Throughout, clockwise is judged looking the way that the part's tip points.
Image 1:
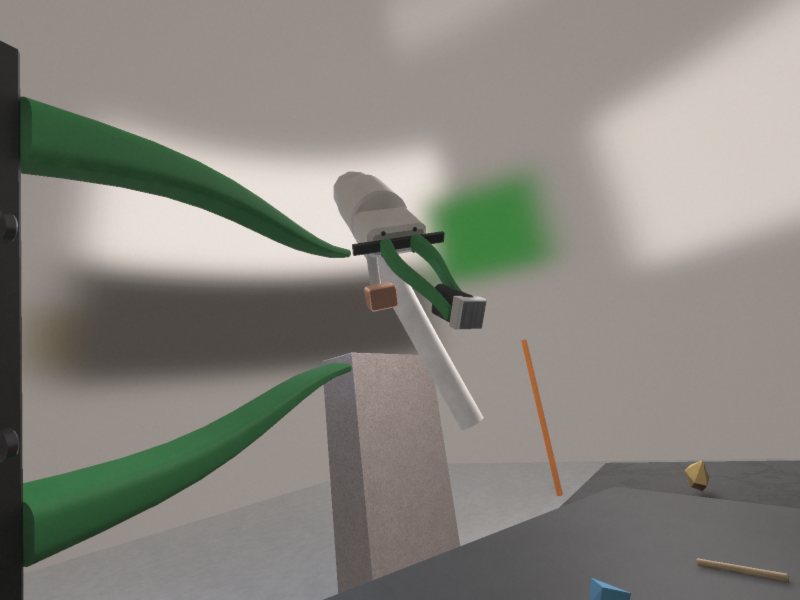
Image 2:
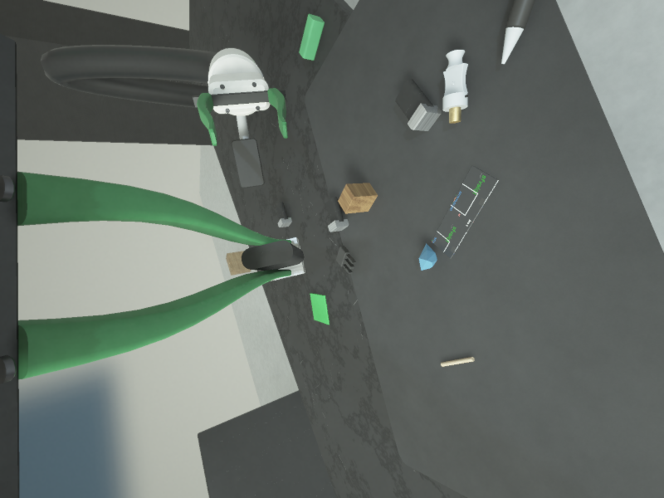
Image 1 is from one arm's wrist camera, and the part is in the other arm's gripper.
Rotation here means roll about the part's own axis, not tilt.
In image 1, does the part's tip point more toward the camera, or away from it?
Toward
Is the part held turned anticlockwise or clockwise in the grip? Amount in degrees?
Anticlockwise, 13 deg
